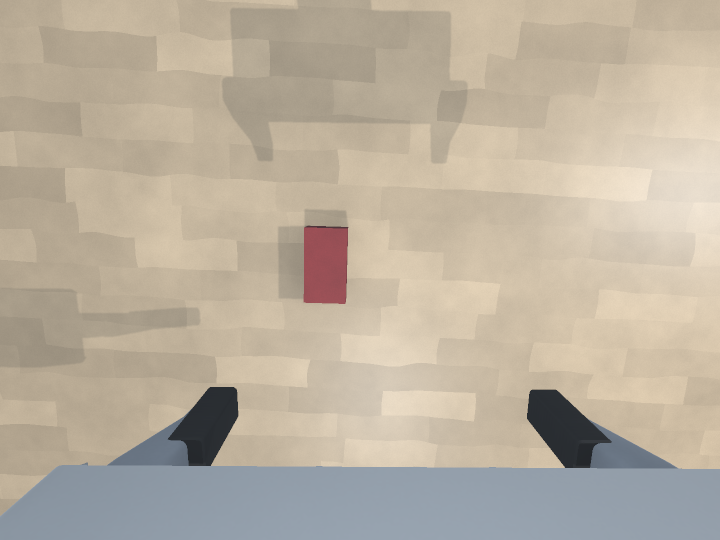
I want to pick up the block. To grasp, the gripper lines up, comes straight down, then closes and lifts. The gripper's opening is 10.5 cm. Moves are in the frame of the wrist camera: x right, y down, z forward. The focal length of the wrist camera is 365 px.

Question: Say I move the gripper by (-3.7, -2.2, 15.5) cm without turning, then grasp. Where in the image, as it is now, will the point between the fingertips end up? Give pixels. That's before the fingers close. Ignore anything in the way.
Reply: (324, 304)

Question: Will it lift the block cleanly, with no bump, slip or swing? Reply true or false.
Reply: false

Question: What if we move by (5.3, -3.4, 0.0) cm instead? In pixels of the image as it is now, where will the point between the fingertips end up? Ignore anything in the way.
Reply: (530, 311)

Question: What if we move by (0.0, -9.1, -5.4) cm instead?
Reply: (399, 72)

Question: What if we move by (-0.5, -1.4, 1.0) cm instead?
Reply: (368, 358)

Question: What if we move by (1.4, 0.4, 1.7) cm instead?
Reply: (415, 398)

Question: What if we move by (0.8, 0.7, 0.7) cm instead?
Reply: (401, 414)

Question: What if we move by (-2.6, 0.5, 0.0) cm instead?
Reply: (310, 418)

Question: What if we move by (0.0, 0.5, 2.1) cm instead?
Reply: (380, 397)
